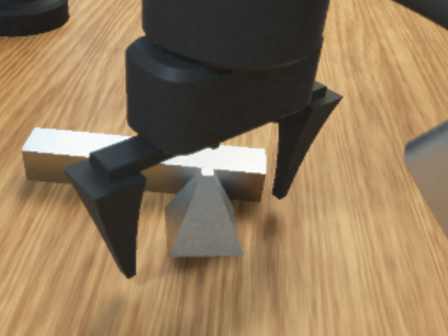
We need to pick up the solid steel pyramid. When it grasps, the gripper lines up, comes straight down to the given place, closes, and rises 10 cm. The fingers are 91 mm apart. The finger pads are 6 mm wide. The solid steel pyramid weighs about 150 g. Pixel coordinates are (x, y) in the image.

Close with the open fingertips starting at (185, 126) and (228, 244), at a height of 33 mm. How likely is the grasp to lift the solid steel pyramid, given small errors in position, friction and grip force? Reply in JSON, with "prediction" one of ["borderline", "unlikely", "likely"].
{"prediction": "borderline"}
